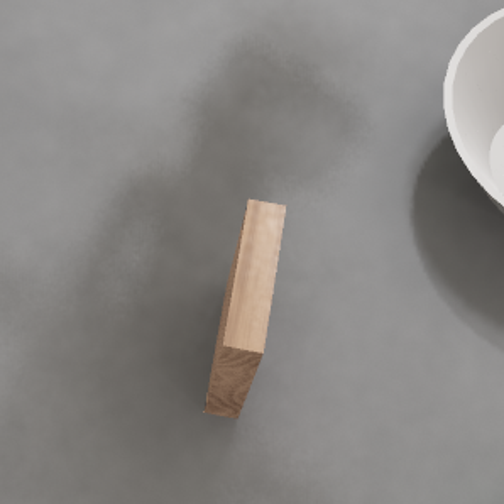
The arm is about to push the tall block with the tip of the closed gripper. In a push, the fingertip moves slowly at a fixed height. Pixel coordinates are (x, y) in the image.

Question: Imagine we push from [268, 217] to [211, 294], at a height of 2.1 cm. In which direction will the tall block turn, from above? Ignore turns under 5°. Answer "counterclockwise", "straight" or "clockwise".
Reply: counterclockwise
